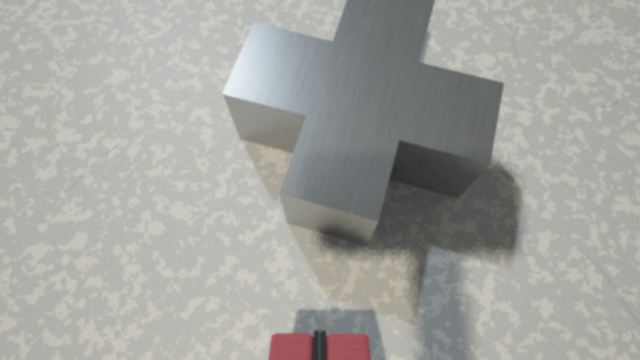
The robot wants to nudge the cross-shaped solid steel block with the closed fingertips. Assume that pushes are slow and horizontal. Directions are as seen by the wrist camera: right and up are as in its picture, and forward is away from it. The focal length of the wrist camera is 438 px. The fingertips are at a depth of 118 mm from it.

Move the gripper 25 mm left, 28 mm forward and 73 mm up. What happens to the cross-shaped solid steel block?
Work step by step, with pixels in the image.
The push goes from (319, 351) to (245, 98).
In the image, it goes mostly up.
The center of mass is at (359, 113). Projected to the push's height, it's at (361, 103).
The push's line passes left of the center of mass.
Pushing up, left of the center of mass, turns it clockwise.
Answer: It slides, and turns clockwise by about 40° (seen from above).
